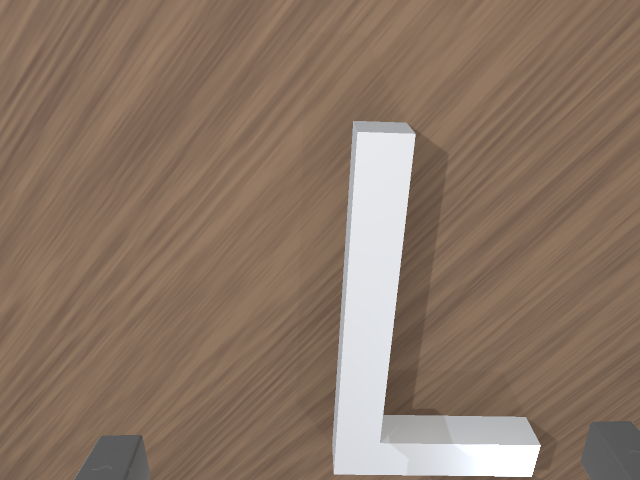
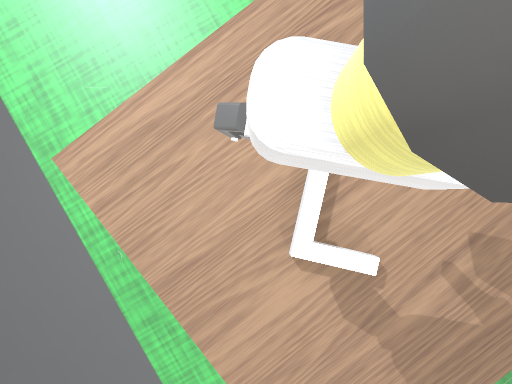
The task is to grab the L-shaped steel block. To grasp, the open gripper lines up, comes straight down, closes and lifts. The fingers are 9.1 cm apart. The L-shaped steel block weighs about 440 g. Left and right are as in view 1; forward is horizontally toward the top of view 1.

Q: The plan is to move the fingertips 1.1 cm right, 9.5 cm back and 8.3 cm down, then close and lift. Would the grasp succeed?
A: No.

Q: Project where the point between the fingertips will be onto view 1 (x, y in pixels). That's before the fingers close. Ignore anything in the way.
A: [364, 463]

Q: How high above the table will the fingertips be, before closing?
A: 0.7 cm
